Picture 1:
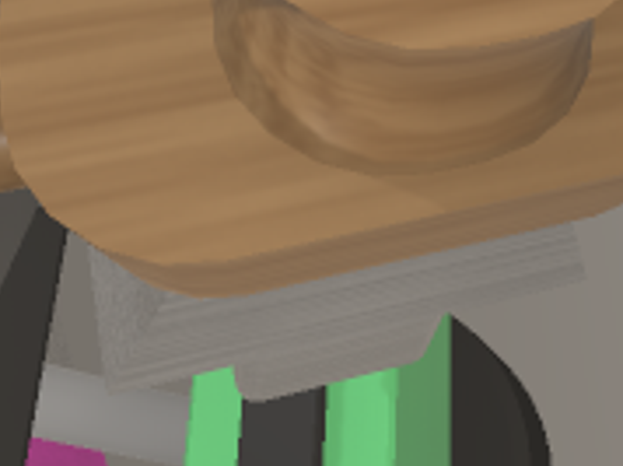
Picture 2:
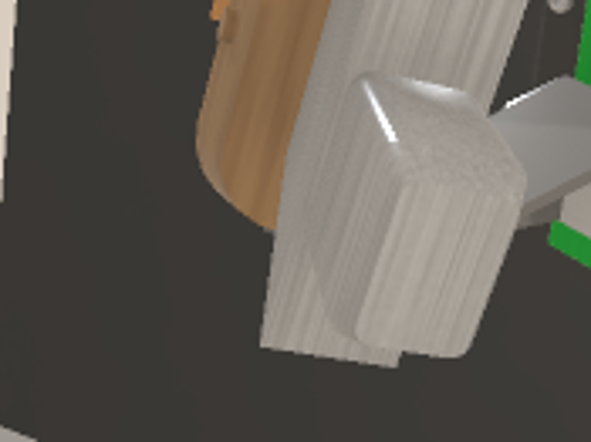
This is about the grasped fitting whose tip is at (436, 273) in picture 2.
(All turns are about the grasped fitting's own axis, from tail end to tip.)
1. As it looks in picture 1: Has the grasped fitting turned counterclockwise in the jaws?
yes

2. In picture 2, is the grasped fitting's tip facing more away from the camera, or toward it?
toward

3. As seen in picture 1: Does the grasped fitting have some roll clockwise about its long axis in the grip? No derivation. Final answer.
no

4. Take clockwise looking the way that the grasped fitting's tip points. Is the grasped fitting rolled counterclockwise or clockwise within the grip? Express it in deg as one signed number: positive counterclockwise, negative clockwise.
16
